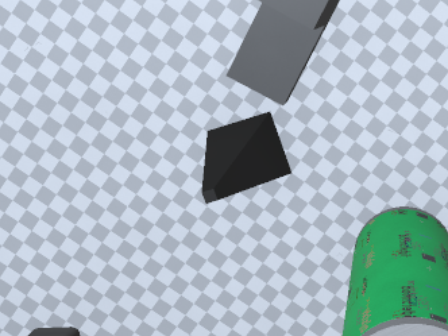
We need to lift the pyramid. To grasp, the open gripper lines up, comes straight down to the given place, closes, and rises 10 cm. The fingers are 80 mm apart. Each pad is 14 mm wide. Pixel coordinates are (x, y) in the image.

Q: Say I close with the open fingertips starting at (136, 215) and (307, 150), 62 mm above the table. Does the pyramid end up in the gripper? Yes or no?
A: Yes
